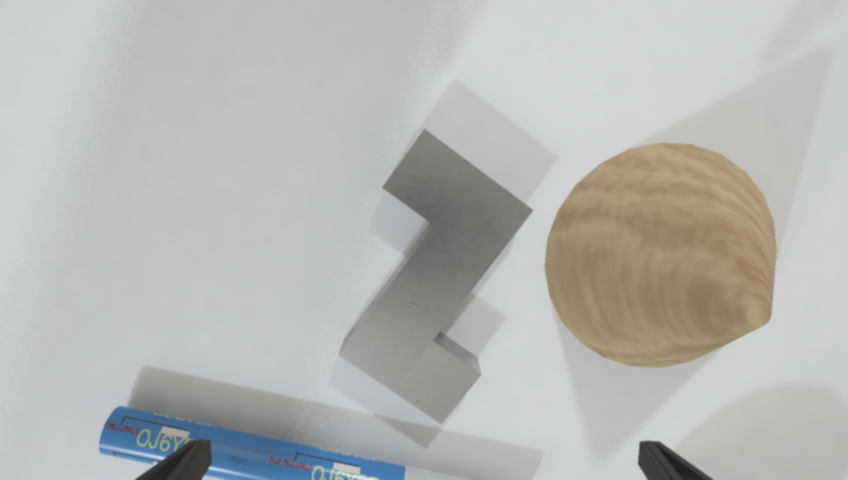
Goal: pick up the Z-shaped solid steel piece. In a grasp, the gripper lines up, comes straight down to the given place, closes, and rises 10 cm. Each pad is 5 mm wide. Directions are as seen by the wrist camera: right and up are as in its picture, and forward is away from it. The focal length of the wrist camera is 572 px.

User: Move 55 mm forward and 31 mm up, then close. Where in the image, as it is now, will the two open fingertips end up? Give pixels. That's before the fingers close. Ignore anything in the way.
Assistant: (279, 284) and (570, 285)

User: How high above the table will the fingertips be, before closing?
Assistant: 17 mm

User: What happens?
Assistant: The fingers miss it, and close on air.
